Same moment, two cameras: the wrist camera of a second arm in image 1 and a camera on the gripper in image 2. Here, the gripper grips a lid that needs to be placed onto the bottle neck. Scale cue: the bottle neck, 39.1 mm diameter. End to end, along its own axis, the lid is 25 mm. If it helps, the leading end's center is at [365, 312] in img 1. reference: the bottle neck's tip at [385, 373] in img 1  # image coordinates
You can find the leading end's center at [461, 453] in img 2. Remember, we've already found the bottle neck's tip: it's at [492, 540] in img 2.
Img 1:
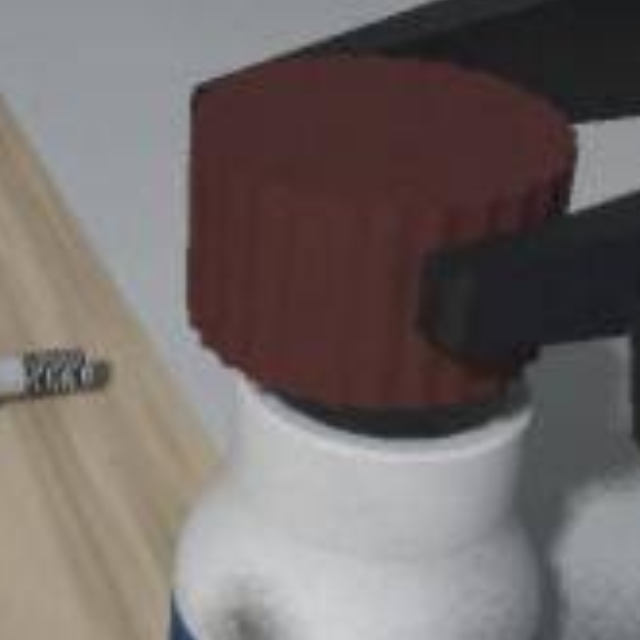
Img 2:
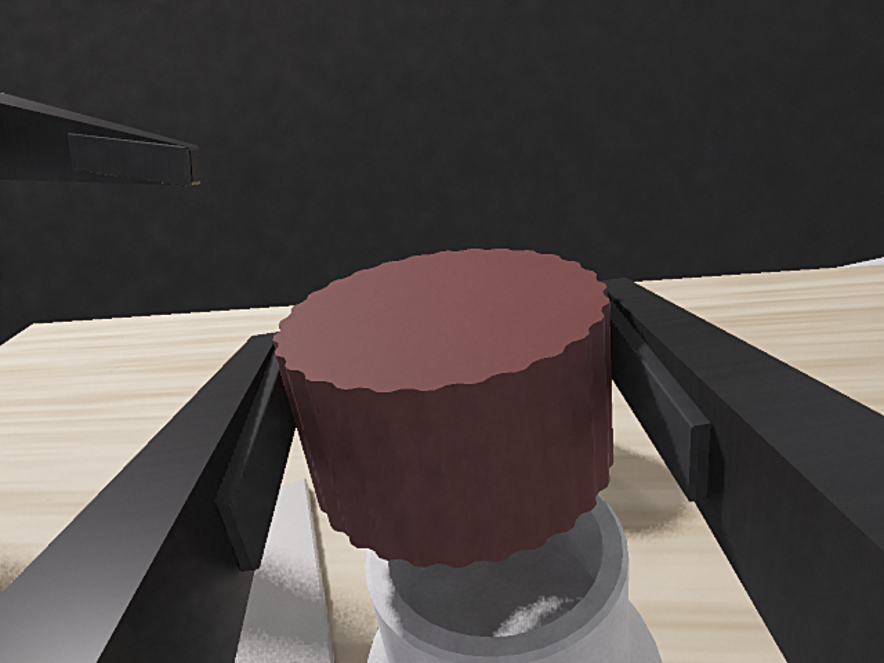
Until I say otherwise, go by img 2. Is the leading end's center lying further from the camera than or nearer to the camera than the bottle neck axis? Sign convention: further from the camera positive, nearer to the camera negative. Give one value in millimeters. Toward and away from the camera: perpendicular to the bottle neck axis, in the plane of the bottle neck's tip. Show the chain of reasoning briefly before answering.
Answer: Img 2: leading end at [461, 453], bottle neck at [492, 540]
Img 1: leading end at [365, 312], bottle neck at [385, 373]
Let g be the gap along the axis, d the offset away from img 2's camera, and s the offset to the right in img 2
s ≈ -2.8 mm
In img 2 it looks 12.8 mm out along the axis: 0.69 g + 0.72 d + 0.01 s = 12.8
In img 1 it looks 7.2 mm out along the axis: 0.87 g - 0.31 d + 0.39 s = 7.2
Solving: g = 11.8 mm, d = 6.5 mm
Final answer: +6.5
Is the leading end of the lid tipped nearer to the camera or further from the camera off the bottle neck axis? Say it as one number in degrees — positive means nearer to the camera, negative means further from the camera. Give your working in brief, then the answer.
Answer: If it were straight, the lid would be seen about 51° from end-on
It's seen about 53° from end-on
Its top leans 53 - 51 = 2° further from the camera, so its leading end points nearer to the camera
Final answer: +2
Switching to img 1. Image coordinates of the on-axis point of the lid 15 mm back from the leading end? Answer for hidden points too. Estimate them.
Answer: [376, 200]
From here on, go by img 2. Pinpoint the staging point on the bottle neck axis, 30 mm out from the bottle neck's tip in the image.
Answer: [470, 371]
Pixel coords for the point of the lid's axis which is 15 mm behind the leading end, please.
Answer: [448, 367]
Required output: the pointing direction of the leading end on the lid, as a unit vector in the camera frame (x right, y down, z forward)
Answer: [0.14, 0.89, 0.43]
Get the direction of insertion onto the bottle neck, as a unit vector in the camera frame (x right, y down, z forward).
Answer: [0.13, 0.88, 0.46]
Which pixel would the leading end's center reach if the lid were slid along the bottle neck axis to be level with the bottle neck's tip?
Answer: [470, 512]
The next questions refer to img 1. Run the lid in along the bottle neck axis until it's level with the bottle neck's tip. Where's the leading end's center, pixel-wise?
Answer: [355, 394]
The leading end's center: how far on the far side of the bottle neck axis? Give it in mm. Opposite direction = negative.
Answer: -6.2
